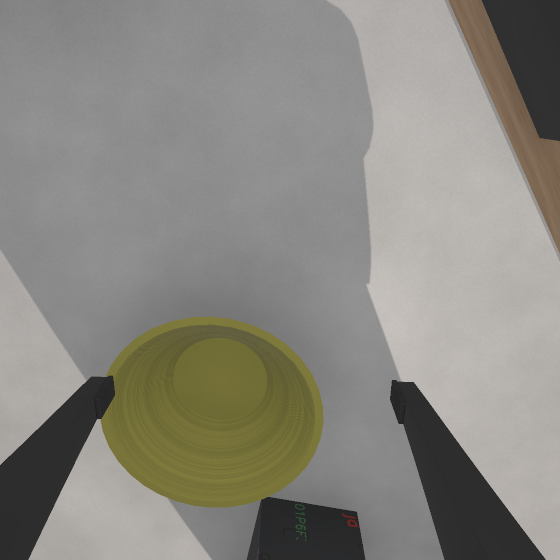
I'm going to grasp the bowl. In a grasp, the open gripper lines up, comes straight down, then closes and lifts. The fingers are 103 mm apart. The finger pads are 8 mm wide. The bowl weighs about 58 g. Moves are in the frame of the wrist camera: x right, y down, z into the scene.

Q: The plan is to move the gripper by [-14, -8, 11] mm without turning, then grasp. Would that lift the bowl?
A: No

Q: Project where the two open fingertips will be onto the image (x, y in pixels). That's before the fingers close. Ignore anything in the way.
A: [89, 359] and [349, 363]

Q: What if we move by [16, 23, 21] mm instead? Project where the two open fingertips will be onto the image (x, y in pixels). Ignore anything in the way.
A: [169, 430] and [417, 434]

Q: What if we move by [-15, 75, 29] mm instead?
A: [102, 546] and [341, 550]

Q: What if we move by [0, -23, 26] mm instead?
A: [134, 317] and [377, 321]

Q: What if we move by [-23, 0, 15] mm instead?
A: [68, 377] and [324, 381]

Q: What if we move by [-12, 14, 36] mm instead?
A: [113, 399] and [345, 403]

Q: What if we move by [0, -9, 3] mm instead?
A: [116, 358] and [389, 362]
